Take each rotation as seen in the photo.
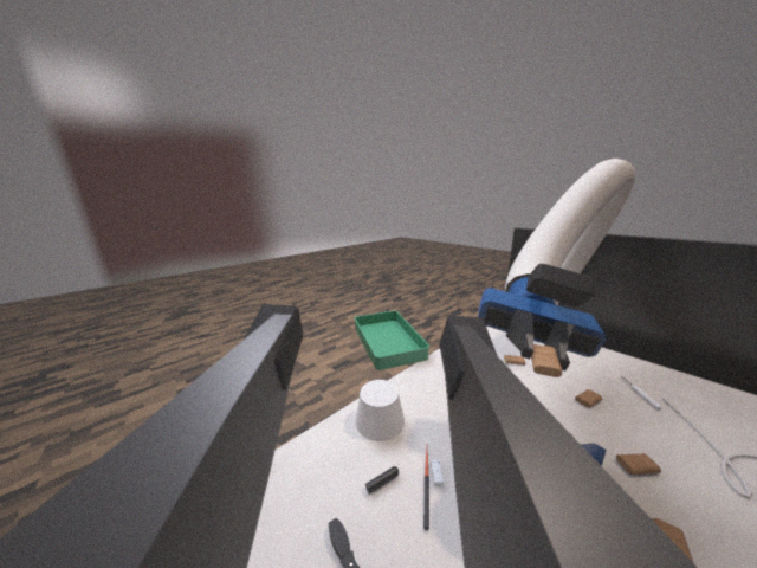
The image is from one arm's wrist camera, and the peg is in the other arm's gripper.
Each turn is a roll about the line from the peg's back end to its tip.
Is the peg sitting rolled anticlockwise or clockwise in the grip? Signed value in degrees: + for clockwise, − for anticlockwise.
-11

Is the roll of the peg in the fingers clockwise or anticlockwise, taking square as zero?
Anticlockwise
